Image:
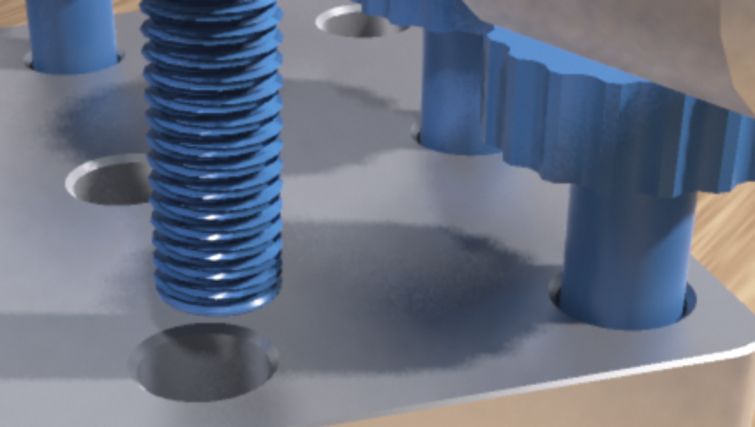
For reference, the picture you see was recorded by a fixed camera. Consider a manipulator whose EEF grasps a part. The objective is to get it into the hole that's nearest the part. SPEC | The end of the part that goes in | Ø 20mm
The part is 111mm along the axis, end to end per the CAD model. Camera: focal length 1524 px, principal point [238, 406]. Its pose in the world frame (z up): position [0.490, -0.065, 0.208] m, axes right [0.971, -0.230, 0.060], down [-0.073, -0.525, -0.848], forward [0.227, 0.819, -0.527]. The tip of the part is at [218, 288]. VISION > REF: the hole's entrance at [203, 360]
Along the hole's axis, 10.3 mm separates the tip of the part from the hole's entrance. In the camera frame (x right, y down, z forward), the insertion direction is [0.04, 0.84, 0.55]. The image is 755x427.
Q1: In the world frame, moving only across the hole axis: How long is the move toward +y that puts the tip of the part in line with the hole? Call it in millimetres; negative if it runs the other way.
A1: -3.5

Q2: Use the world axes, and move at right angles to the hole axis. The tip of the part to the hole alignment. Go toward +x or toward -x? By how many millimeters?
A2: -x, 3.7 mm

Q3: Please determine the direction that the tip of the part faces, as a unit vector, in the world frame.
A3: [0.07, -0.01, -1.00]

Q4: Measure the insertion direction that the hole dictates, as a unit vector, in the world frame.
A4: [0.10, 0.00, -0.99]

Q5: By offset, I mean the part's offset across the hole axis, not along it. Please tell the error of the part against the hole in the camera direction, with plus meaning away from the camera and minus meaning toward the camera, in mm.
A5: +4.1 mm

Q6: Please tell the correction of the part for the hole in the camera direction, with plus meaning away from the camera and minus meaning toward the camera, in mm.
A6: -4.1 mm

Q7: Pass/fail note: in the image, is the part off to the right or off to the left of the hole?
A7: Off to the right

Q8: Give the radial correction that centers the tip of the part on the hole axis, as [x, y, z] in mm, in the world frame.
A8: [-3.7, -3.5, -0.4]

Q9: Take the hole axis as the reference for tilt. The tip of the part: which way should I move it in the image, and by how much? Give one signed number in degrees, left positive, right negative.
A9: -1.6°

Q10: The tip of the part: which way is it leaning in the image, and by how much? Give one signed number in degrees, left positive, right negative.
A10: 1.6°
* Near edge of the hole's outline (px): [205, 397]
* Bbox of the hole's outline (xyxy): [136, 326, 270, 397]
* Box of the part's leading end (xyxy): [159, 261, 277, 316]
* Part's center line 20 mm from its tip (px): [215, 165]
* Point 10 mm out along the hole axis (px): [199, 304]
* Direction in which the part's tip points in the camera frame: [0.02, 0.85, 0.53]
